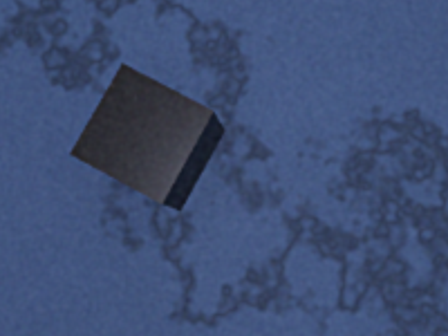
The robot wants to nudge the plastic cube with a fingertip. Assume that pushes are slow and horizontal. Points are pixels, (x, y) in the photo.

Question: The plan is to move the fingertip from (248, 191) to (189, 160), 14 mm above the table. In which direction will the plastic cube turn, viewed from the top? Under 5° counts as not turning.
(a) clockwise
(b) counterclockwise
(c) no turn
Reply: c
